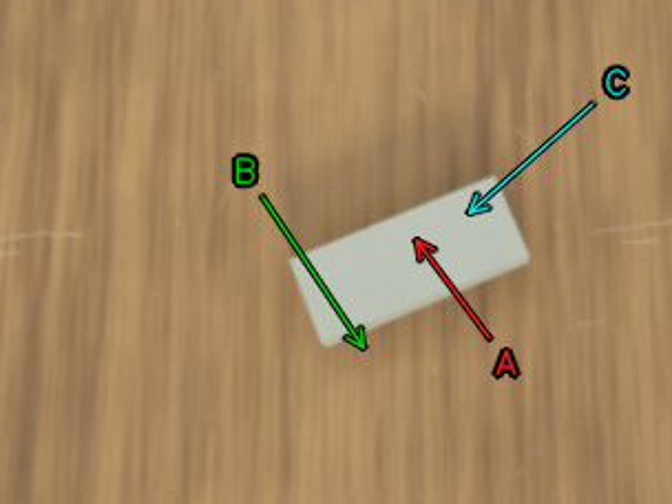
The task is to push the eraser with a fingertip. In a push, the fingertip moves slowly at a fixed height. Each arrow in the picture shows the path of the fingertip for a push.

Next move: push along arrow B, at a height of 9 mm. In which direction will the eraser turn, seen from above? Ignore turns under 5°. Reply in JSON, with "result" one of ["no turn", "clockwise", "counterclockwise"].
{"result": "counterclockwise"}
